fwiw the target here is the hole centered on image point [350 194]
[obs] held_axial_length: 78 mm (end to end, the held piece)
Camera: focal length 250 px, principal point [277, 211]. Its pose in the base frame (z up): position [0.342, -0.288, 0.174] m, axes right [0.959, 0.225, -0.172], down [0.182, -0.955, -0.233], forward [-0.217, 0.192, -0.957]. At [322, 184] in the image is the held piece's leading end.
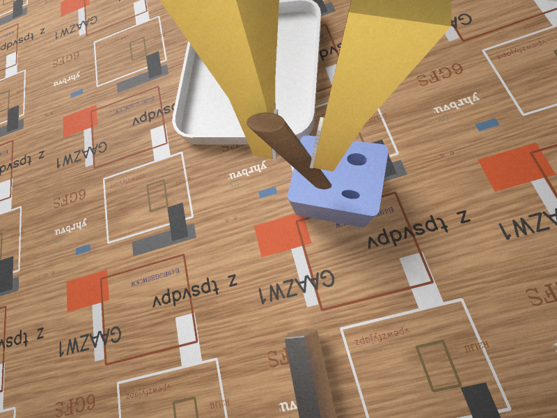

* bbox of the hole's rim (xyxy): [341, 189, 359, 198]
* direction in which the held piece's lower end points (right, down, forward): [0.34, 0.09, 0.94]
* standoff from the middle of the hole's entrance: 0.0123 m
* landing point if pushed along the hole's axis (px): [322, 192]

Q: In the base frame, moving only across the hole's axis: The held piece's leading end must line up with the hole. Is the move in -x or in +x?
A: +x

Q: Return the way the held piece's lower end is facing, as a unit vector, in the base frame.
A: [0.14, 0.17, -0.97]

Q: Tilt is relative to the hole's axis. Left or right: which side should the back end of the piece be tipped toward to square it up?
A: Right

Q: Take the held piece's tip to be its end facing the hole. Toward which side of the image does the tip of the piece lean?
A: Right

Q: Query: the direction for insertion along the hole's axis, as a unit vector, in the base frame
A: [0.00, 0.00, -1.00]

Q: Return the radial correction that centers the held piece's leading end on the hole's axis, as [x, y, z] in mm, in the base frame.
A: [15.4, 1.4, 0.0]

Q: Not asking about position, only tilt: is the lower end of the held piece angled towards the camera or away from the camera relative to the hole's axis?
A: away
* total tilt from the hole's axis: 13°
